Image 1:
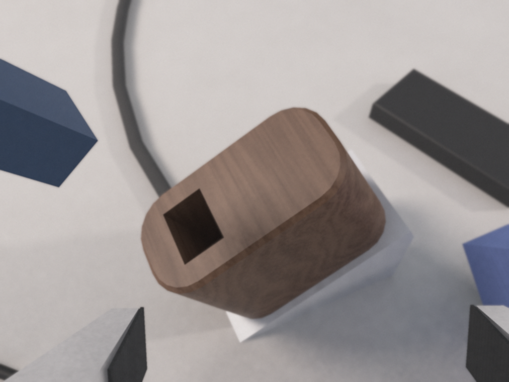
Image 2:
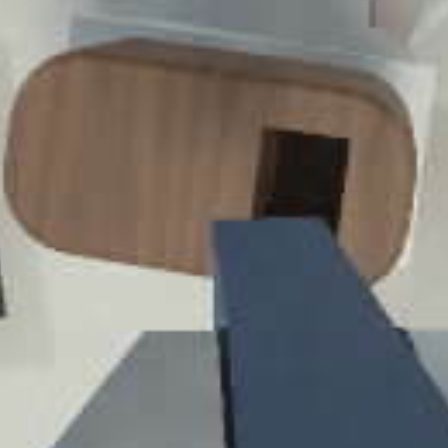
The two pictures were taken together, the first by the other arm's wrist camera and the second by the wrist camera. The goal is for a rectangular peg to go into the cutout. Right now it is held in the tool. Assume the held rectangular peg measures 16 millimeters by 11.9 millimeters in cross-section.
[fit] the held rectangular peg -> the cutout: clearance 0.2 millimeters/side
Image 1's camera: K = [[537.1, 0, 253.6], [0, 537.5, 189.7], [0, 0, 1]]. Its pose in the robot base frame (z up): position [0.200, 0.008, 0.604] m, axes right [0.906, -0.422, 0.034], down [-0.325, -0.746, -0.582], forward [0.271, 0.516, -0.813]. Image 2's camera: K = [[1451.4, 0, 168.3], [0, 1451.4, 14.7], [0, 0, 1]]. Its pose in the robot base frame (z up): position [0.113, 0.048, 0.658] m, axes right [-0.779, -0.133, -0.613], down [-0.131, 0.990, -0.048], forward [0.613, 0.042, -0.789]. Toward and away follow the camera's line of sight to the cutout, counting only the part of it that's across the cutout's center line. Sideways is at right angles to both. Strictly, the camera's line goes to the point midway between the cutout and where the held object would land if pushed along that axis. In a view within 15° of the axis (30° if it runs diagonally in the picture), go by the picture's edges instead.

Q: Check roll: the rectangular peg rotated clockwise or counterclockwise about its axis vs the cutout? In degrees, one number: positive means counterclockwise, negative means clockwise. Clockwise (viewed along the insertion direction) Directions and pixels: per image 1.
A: 8
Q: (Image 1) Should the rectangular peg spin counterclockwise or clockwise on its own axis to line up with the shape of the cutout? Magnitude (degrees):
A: clockwise, 8 degrees
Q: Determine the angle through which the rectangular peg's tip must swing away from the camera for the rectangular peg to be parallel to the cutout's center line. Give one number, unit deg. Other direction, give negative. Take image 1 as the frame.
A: 2
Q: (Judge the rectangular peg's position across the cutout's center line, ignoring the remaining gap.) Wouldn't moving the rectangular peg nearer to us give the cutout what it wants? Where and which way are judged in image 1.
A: Yes
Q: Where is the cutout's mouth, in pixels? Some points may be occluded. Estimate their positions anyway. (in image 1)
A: (192, 225)
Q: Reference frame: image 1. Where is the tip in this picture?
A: (62, 137)
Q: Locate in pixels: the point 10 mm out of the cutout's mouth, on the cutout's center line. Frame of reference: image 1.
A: (171, 213)
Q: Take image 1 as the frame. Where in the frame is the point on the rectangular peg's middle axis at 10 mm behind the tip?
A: (17, 119)
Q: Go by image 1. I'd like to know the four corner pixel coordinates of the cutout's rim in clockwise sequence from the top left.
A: (162, 214), (199, 188), (224, 237), (184, 265)
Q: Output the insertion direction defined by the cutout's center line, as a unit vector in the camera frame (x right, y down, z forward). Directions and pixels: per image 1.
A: [0.42, 0.35, 0.84]
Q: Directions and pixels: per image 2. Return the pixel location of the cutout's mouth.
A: (299, 190)
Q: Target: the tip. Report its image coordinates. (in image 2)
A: (267, 290)
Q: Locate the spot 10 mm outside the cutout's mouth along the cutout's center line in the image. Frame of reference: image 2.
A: (294, 201)
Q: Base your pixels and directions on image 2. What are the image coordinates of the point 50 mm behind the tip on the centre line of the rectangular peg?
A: (306, 417)
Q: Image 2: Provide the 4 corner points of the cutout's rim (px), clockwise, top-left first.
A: (263, 125), (351, 139), (335, 255), (247, 241)
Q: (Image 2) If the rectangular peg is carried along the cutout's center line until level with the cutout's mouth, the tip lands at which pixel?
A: (294, 223)
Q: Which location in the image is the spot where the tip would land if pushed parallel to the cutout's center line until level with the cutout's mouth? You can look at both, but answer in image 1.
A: (185, 211)
